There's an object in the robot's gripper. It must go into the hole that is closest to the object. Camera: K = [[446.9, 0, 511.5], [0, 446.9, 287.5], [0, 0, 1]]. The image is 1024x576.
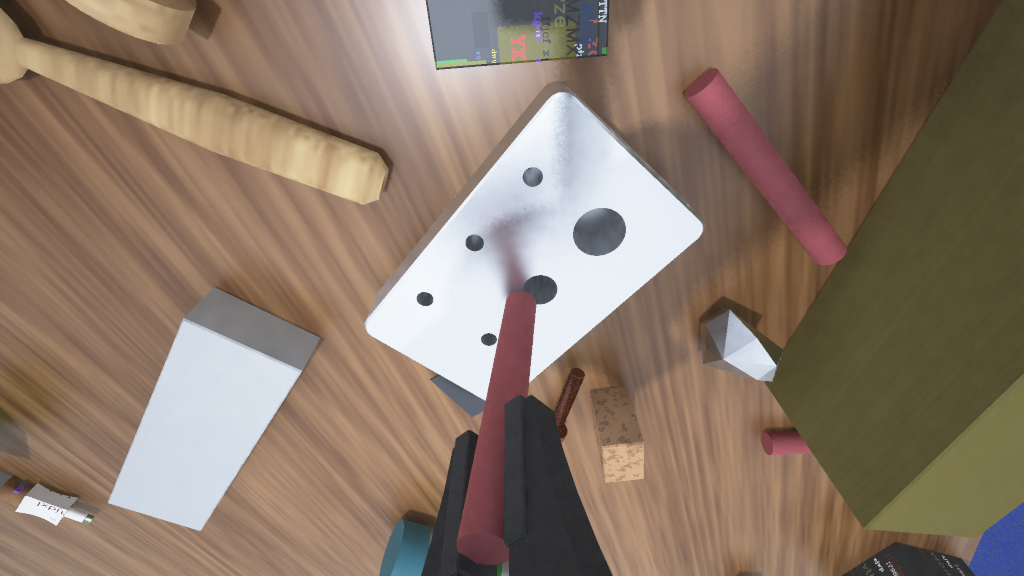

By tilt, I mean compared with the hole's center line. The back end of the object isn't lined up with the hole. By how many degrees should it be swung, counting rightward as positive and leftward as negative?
+6°

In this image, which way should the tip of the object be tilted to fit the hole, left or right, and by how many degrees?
Left, 6 degrees

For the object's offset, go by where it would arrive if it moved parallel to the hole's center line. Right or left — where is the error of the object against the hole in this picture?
Left

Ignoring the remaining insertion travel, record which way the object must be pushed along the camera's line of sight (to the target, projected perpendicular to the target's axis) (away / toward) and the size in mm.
Toward, 4 mm

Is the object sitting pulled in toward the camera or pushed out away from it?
Pushed out away from the camera, 4 mm.

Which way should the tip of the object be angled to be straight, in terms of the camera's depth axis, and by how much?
Toward the camera, 2°

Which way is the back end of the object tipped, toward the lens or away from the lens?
Toward the lens

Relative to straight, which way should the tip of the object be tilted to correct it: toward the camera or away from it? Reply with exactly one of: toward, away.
toward
